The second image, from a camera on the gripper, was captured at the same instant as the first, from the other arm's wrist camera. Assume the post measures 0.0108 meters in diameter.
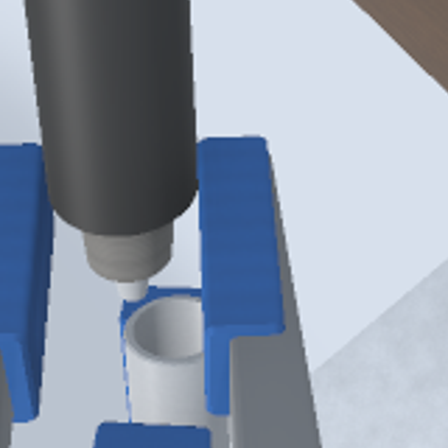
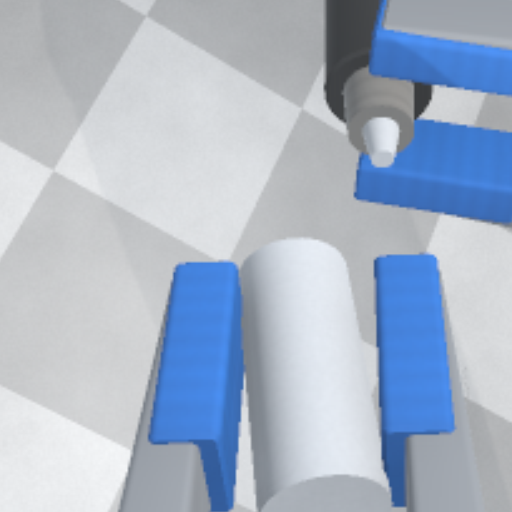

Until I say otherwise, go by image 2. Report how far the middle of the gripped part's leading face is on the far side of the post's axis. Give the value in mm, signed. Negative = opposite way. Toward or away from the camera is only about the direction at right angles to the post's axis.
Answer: 3.3
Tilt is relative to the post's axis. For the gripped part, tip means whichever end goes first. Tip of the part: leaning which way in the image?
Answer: Left
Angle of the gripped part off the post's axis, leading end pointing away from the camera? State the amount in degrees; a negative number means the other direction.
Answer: -1
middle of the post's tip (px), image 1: (133, 291)
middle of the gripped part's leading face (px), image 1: (177, 327)
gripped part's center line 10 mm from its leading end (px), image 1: (181, 389)
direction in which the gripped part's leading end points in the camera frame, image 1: [-0.05, -0.93, -0.35]
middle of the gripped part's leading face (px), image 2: (292, 274)
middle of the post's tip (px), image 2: (382, 159)
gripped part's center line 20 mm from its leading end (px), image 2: (310, 407)
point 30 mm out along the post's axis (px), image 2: (392, 328)
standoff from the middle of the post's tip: 18.4 mm
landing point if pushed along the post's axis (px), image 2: (295, 177)
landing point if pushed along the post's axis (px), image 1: (170, 219)
